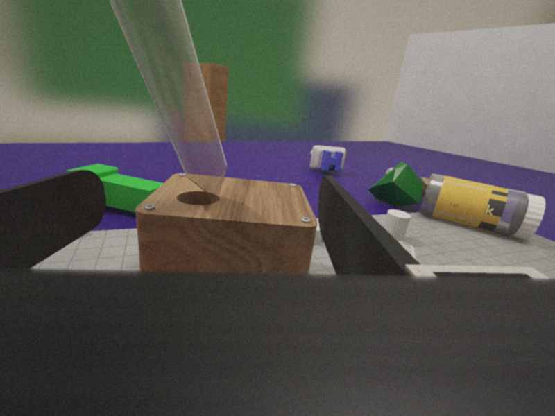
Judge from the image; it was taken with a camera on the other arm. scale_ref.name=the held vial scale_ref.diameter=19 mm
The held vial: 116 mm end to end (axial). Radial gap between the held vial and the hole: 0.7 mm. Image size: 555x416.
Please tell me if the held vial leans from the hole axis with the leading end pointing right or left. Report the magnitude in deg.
right, 16°
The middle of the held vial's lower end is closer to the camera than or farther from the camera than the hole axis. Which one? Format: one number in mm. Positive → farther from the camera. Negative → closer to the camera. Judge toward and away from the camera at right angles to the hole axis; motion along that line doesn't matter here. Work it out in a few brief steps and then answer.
Leading end at (215, 193), hole at (198, 197)
Gap along the axis ≈ 1.4 mm
Pushed straight in, it lands at (215, 196)
Its miss has a component of 1.9 px farther from the camera
Scale that way ≈ 0.67 px/mm
Offset = 1.9 / 0.67 = 2.8 mm
So: 2.8
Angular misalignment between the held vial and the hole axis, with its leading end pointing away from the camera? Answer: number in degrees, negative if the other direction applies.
26
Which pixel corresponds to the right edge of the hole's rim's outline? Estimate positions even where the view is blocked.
(219, 198)
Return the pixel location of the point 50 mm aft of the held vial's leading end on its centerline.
(182, 101)
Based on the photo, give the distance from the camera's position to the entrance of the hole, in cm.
14.4 cm
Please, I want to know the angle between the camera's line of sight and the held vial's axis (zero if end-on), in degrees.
46°
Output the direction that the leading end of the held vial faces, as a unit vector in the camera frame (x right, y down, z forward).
[0.07, 0.65, 0.76]
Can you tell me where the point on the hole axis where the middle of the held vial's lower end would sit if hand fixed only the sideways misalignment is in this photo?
(198, 195)
